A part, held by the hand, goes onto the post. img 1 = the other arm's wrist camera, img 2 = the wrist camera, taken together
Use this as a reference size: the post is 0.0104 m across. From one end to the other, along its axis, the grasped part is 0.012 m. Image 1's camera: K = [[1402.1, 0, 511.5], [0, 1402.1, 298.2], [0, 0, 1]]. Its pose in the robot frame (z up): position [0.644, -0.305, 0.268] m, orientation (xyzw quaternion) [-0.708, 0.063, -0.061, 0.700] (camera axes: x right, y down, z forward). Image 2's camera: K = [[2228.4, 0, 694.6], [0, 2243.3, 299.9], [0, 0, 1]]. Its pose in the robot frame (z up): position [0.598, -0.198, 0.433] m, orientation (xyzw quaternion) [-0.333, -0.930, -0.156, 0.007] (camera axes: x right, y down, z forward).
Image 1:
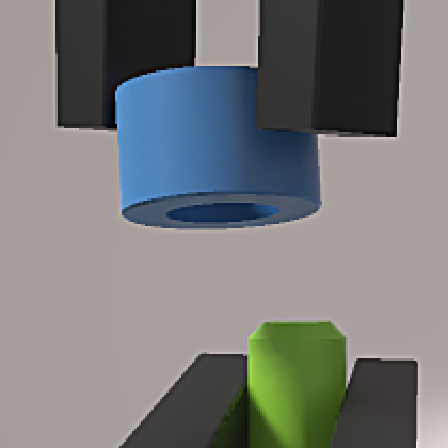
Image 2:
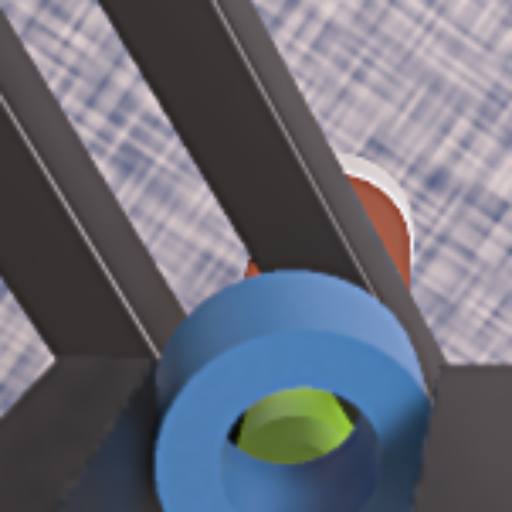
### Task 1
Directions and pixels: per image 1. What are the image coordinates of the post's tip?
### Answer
(297, 321)
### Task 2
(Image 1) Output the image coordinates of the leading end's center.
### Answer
(223, 213)
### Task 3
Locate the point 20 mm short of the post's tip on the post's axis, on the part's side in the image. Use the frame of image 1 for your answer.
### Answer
(297, 133)
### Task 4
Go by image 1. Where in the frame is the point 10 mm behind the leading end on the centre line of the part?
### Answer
(217, 114)
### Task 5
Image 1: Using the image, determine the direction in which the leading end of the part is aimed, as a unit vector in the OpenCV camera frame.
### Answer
[0.08, 0.99, -0.11]
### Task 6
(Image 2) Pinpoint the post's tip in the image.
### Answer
(296, 484)
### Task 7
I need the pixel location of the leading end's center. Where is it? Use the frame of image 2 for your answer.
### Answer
(288, 394)
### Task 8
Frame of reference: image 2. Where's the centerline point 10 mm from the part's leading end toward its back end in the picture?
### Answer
(298, 449)
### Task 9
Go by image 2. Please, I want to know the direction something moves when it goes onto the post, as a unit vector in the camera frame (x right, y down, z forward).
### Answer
[-0.11, -0.28, 0.95]
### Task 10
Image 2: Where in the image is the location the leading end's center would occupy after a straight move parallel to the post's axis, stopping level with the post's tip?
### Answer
(297, 349)
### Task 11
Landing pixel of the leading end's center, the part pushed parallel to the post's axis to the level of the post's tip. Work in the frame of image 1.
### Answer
(223, 325)
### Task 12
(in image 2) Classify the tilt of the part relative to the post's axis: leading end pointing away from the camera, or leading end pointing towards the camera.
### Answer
Towards
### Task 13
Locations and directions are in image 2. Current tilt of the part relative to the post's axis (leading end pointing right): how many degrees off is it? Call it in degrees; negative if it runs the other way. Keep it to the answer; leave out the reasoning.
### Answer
-8
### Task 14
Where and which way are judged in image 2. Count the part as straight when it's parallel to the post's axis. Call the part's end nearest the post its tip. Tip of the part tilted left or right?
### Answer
Left
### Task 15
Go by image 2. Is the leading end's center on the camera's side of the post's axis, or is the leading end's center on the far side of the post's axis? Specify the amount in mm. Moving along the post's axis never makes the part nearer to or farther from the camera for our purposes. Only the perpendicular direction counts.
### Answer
Camera's side, 11.2 mm
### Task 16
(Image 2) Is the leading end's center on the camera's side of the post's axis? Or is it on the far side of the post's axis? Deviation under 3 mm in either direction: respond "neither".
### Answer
Camera's side
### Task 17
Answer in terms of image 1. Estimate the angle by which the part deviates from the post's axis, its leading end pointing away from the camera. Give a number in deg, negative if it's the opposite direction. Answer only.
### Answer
-8
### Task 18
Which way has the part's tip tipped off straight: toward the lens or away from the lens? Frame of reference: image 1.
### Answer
Toward the lens, by 8°.
